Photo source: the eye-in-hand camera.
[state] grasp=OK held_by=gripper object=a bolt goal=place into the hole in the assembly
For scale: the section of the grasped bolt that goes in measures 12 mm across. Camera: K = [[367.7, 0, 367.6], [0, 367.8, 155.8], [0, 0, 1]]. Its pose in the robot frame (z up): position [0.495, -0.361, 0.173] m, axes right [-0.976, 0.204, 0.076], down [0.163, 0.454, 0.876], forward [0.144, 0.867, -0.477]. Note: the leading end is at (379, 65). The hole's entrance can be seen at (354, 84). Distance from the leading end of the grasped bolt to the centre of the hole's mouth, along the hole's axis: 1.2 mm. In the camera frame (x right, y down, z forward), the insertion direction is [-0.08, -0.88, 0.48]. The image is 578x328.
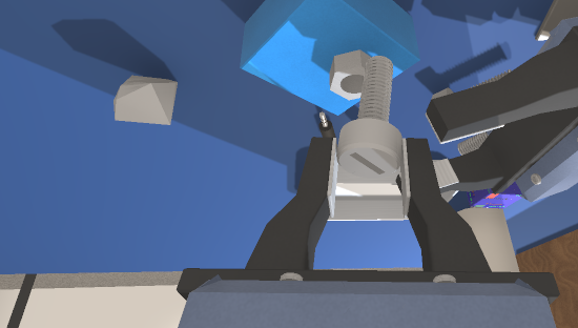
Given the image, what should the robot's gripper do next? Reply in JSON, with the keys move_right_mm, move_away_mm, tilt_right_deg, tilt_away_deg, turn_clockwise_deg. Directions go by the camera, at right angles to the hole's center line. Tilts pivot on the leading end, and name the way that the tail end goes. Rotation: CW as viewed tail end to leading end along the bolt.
{"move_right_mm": -11.4, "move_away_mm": 11.8, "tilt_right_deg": 10, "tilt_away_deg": 5, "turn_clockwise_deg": 0}
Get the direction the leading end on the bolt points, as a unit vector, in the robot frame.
[-0.16, 0.10, -0.98]
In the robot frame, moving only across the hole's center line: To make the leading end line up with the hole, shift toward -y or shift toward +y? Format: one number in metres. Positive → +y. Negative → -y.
0.0100
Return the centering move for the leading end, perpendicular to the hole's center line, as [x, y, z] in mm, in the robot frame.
[13.0, 10.0, 0.0]
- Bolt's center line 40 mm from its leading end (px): (370, 144)
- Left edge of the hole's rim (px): (340, 85)
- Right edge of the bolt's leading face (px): (393, 65)
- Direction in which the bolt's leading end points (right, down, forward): [0.10, -0.84, 0.53]
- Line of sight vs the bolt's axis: 44°
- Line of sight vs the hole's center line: 50°
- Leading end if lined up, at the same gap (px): (355, 86)
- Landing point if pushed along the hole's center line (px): (379, 63)
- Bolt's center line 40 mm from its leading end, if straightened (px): (389, 148)
